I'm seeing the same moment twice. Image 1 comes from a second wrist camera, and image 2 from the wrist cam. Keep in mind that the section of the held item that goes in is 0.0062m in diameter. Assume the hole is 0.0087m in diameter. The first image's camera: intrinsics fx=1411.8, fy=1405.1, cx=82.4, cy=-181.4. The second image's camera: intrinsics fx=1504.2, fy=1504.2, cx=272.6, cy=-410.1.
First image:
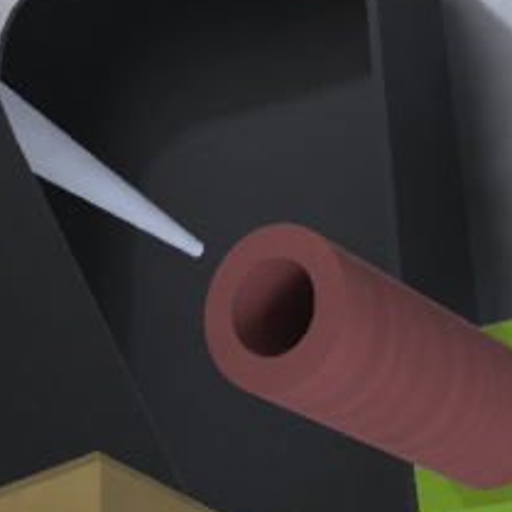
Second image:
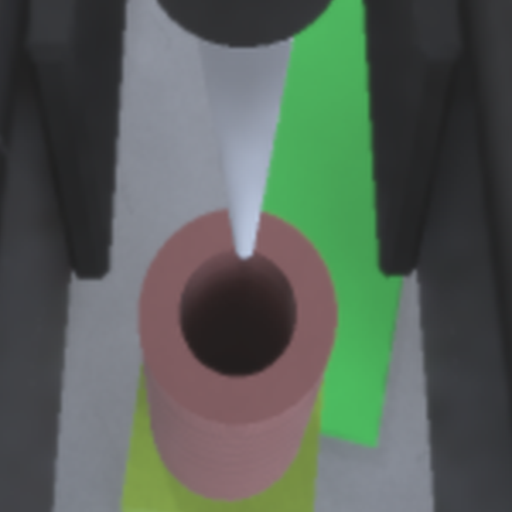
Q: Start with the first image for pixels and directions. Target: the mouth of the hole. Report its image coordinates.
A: [272, 306]
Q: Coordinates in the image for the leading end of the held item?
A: [197, 249]
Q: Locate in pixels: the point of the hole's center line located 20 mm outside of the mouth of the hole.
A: [131, 234]
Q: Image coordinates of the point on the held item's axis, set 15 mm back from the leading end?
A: [78, 171]
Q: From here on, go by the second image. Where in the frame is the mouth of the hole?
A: [238, 311]
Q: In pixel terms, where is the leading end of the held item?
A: [244, 248]
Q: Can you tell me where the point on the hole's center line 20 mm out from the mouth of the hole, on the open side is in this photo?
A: [245, 237]
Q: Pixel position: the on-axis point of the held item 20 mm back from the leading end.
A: [244, 115]
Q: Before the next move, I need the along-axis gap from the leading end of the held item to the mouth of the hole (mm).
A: 11
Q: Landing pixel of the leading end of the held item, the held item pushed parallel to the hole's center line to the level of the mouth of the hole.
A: [240, 288]
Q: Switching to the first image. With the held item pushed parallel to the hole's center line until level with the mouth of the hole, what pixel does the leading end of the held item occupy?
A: [271, 287]
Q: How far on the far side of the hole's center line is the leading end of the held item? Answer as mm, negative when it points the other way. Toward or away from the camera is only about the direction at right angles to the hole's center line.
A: 1
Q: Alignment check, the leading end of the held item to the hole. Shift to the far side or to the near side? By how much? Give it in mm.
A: 1 mm to the near side
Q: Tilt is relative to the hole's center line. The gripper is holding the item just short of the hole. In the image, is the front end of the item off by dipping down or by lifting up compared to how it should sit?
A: down
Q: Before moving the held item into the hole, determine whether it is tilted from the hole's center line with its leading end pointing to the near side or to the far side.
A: near side
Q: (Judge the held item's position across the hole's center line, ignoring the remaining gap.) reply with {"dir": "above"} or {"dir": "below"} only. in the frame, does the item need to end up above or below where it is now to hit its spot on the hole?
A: {"dir": "below"}
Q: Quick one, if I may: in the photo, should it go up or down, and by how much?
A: Down, 1 mm
